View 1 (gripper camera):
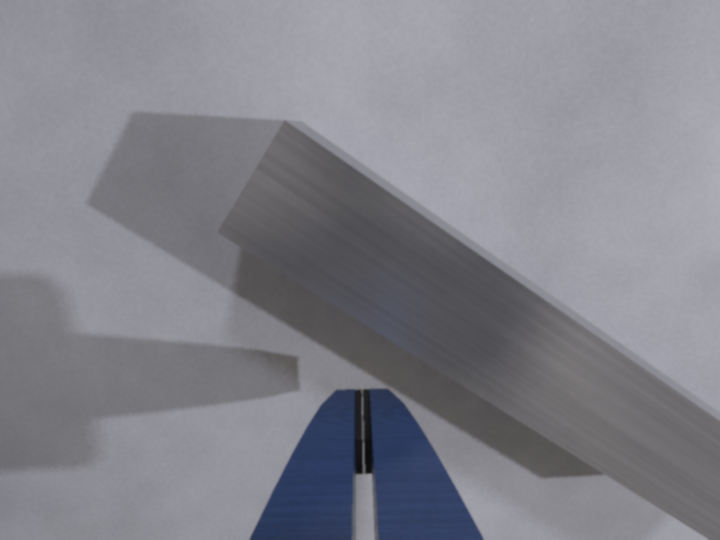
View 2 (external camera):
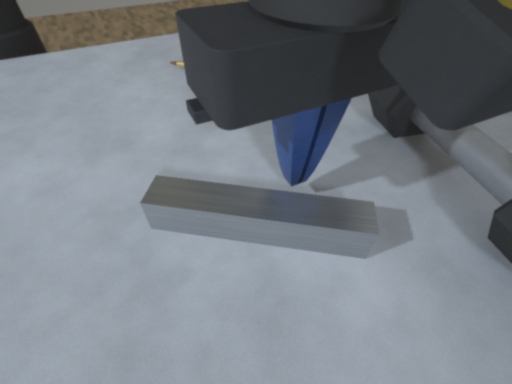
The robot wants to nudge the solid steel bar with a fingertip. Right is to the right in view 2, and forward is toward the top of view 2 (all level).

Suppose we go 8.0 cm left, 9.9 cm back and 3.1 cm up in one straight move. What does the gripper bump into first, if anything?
The solid steel bar
